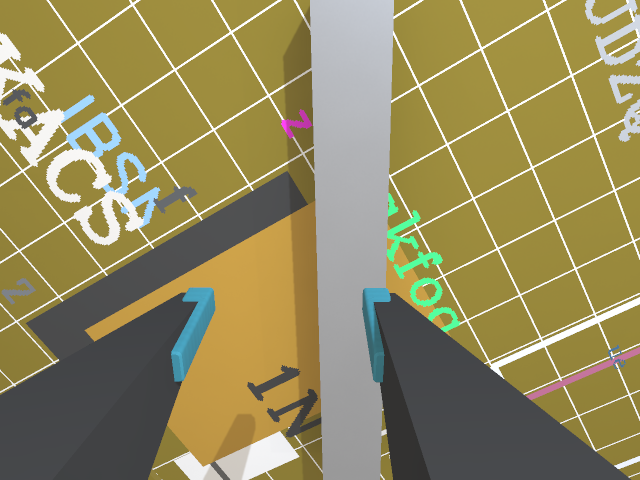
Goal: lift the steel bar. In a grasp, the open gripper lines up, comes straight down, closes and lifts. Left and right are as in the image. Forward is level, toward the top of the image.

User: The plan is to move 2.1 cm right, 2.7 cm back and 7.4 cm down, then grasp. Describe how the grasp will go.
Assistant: It's held firmly, and lifts cleanly.

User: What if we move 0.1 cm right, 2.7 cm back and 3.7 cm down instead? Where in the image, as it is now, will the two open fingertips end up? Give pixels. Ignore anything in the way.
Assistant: [245, 317] and [356, 318]

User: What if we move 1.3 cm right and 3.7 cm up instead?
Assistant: [235, 383] and [436, 383]

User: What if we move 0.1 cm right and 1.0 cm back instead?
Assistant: [221, 328] and [364, 328]

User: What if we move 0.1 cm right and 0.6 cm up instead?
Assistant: [215, 309] and [369, 310]

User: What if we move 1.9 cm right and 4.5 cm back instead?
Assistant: [285, 426] and [417, 427]

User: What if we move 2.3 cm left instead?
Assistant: [135, 298] and [282, 299]

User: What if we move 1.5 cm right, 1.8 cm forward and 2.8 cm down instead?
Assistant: [276, 210] and [404, 210]

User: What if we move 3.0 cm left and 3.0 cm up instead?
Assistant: [53, 361] and [239, 362]
